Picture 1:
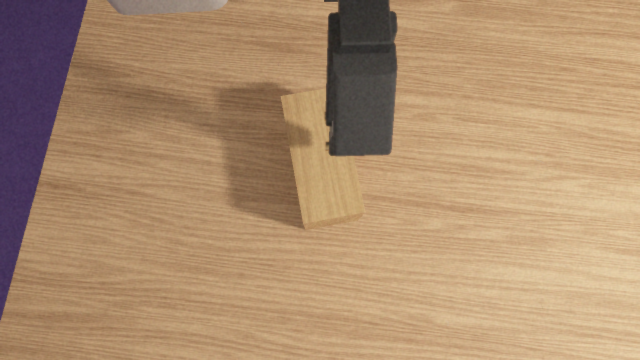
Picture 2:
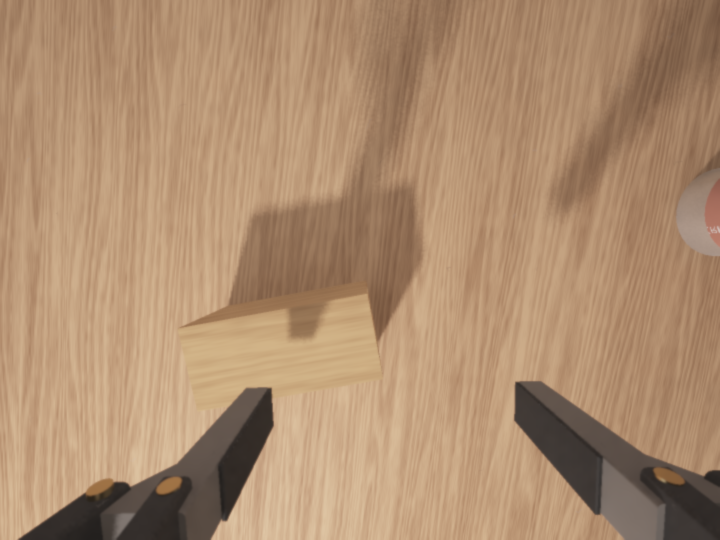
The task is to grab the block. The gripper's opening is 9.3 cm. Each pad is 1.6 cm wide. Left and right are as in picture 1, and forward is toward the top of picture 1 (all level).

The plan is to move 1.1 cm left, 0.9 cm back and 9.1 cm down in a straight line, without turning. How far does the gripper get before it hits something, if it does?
About 2.4 cm
